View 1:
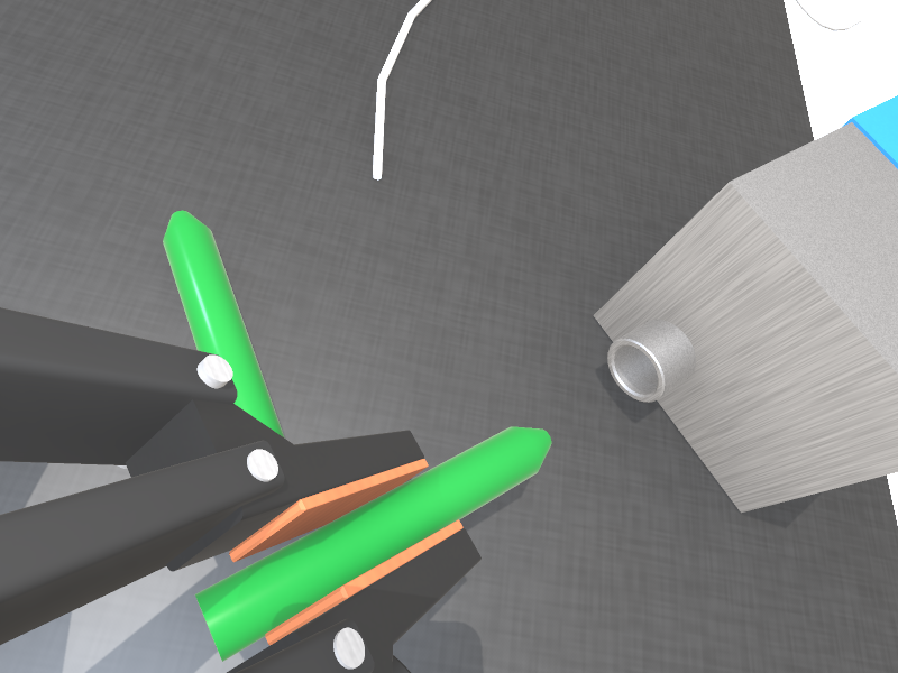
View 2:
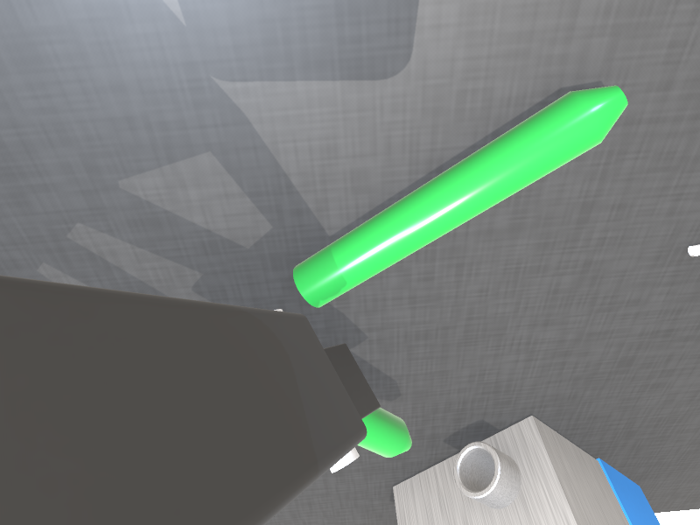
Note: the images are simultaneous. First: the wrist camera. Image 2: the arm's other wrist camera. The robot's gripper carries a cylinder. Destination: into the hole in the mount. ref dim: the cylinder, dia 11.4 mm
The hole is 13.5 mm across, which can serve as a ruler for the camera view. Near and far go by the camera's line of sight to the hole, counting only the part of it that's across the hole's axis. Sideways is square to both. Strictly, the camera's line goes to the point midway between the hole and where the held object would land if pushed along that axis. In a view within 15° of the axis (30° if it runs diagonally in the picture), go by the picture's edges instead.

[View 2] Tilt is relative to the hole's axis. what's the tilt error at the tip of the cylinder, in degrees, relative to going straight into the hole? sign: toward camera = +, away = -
-5°

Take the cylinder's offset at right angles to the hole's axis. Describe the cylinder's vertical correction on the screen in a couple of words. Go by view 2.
Move it up

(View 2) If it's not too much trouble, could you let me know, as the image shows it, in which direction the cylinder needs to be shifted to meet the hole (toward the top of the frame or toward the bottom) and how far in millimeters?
Toward the top of the frame, 2.9 mm
